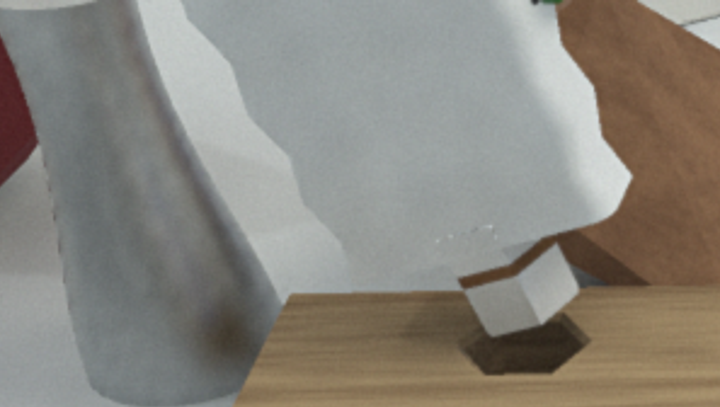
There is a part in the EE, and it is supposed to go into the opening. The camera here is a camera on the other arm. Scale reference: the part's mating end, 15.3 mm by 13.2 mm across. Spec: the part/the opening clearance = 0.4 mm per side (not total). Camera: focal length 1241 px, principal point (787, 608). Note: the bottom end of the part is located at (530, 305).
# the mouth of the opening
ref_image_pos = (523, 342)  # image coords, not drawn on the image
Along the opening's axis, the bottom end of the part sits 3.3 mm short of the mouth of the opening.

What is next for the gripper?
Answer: Swing the part's back end 18° right and 5° toward the camera, pivoting on its lower end. Roll it 10° counterclockwise, as seen from its back end. Shift the part 2 mm left and 4 mm toward the camera. Then slide it straight in.
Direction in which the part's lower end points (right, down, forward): [0.32, 0.70, 0.64]
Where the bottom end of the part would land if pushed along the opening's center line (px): (533, 327)
